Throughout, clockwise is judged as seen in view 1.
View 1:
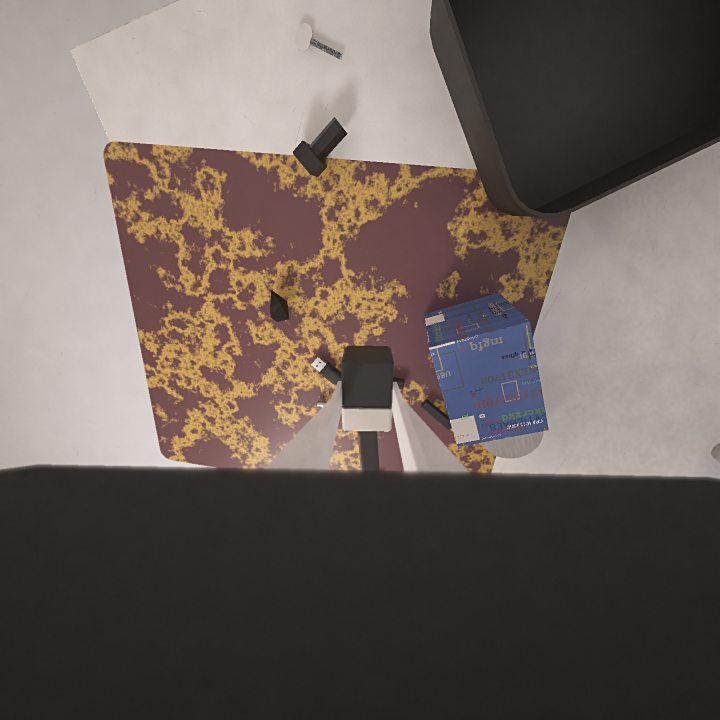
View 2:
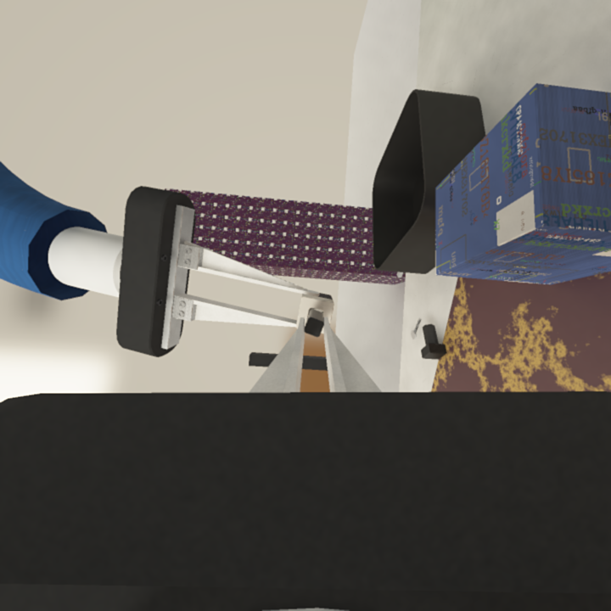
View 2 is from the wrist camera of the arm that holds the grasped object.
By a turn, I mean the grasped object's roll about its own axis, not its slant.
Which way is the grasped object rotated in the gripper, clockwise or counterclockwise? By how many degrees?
counterclockwise, 22°

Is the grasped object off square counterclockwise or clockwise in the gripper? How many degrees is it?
counterclockwise, 22°
